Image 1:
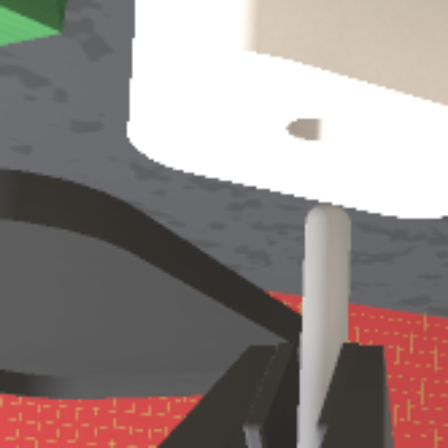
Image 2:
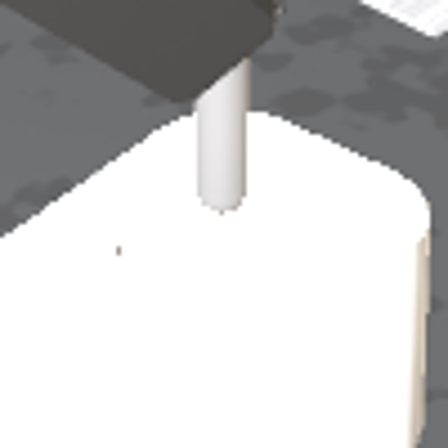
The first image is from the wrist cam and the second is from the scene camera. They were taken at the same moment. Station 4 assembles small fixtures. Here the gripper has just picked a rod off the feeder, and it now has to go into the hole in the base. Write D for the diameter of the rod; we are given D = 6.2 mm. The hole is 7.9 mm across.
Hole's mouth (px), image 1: (318, 131)
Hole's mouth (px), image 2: (149, 249)
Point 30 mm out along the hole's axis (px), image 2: (145, 43)
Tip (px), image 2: (222, 208)
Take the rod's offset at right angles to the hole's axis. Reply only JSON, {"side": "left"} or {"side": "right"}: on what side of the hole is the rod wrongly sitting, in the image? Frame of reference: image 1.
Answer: {"side": "right"}
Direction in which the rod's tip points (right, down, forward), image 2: [0.06, 0.77, 0.64]
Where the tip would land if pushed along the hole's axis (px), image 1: (330, 158)
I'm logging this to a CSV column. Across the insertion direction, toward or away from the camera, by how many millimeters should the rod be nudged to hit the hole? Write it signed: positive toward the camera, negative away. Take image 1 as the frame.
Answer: 8.7
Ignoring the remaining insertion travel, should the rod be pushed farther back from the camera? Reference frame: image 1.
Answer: No.
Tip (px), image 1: (329, 205)
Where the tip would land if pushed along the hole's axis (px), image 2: (222, 254)
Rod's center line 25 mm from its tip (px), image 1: (323, 380)
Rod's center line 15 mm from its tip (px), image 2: (221, 105)
